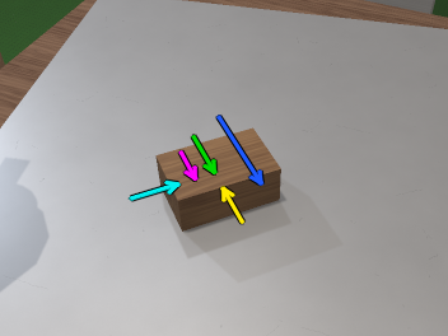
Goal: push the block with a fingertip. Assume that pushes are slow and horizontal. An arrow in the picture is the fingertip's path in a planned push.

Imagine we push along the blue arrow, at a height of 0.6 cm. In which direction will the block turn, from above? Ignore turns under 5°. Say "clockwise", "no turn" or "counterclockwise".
clockwise
